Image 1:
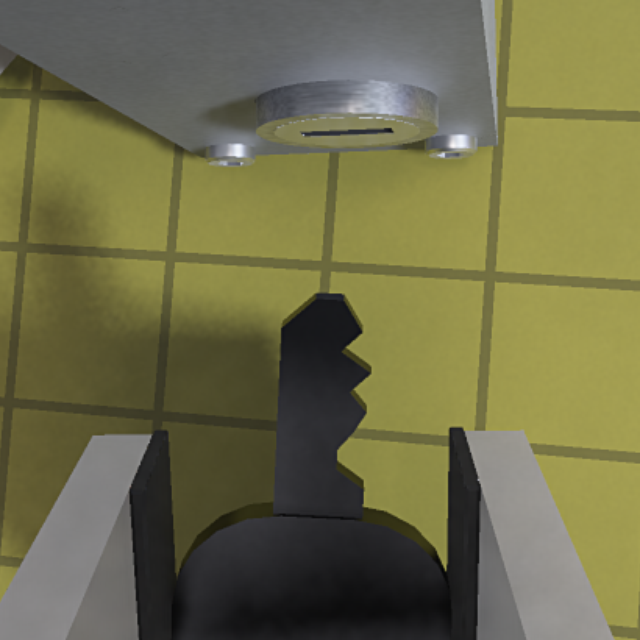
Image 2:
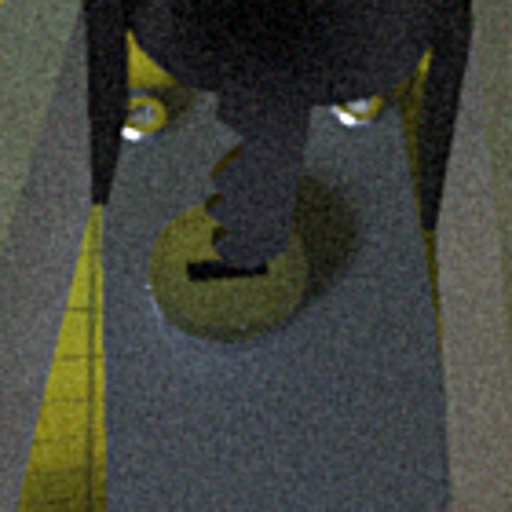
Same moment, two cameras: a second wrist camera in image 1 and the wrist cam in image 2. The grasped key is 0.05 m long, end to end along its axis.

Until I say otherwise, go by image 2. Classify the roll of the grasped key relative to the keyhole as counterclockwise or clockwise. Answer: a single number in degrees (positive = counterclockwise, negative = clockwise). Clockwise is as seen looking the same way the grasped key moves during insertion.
-10
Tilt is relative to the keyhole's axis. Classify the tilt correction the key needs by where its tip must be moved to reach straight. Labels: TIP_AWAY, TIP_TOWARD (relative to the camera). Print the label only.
TIP_AWAY
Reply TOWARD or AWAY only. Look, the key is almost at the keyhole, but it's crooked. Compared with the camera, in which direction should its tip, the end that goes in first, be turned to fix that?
AWAY
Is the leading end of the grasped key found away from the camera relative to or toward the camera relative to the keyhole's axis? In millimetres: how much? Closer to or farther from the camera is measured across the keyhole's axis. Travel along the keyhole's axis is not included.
Toward, 7.4 mm
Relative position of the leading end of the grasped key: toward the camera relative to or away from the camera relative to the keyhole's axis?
Toward
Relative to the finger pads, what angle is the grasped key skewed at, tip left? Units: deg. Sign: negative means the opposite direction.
+4
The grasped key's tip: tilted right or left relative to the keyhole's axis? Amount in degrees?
Left, 5 deg
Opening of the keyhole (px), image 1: (347, 132)
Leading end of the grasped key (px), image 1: (330, 296)
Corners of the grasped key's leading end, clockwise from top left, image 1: (316, 292), (344, 293), (344, 300), (315, 298)
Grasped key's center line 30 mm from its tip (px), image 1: (314, 582)
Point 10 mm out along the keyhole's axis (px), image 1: (348, 230)
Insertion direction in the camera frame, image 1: [-0.01, -1.00, 0.06]
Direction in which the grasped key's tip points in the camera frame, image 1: [0.06, -0.96, -0.26]
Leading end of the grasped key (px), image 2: (240, 261)
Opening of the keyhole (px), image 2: (227, 268)
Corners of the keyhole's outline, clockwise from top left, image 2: (186, 261), (266, 255), (268, 276), (188, 282)
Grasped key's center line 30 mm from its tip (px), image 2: (277, 20)
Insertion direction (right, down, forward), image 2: [-0.09, 0.57, 0.82]
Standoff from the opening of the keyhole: 16.9 mm
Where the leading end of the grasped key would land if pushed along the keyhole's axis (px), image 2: (237, 328)
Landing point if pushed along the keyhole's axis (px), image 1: (328, 117)
